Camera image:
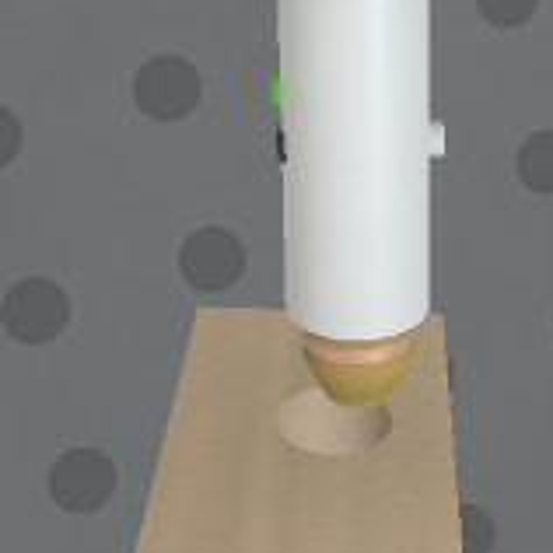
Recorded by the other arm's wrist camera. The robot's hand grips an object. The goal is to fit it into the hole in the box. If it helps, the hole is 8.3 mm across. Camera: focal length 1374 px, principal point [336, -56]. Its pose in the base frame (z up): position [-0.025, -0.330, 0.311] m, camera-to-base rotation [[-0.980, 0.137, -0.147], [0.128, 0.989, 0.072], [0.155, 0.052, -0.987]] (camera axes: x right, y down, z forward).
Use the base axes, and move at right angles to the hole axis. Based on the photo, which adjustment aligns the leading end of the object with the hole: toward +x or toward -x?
+x
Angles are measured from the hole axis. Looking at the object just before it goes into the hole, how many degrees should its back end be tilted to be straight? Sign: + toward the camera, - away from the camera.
+2°
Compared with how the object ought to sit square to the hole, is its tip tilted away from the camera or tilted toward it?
Toward it
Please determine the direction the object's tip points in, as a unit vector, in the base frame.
[0.09, 0.98, -0.16]
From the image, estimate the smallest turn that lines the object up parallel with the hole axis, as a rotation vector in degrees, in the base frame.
[-2, 0, -2]
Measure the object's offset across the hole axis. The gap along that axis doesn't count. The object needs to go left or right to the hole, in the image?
Left
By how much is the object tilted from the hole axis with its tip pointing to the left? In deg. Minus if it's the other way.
-2
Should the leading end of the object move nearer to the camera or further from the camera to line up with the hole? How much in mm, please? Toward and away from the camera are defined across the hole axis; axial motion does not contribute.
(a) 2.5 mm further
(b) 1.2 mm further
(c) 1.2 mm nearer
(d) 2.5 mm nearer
a
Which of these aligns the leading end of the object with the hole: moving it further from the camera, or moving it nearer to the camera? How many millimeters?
further, 2.5 mm
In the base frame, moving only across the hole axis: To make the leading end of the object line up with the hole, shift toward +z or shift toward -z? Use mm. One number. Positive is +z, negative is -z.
-2.7
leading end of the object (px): [358, 390]
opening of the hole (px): [334, 419]
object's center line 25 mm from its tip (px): [353, 40]
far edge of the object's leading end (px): [358, 373]
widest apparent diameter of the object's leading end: 66 px
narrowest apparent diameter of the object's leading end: 35 px
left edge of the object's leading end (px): [325, 390]
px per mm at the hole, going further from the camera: 8.2
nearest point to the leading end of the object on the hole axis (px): [335, 369]
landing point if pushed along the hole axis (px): [357, 441]
